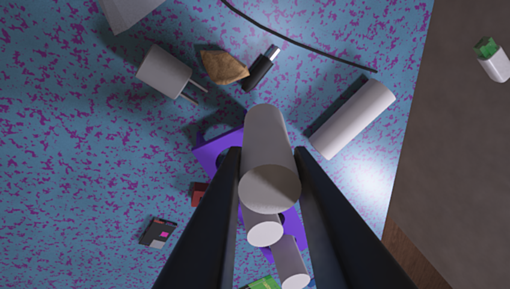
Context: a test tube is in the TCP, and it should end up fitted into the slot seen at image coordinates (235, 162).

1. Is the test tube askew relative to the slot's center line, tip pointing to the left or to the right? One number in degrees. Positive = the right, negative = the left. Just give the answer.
+10
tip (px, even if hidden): (263, 121)
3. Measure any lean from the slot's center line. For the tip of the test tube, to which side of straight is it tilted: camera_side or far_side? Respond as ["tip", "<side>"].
["tip", "far_side"]
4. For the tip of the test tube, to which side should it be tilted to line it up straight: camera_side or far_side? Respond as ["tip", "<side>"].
["tip", "camera_side"]
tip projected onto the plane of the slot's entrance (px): (262, 118)
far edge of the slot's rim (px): (240, 176)
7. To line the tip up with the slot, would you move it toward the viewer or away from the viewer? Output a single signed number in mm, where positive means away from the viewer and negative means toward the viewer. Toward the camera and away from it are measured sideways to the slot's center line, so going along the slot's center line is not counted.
+29
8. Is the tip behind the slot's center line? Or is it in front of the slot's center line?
in front
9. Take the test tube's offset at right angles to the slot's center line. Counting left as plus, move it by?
30 mm
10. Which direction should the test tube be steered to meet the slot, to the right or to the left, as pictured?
It should be steered to the left.
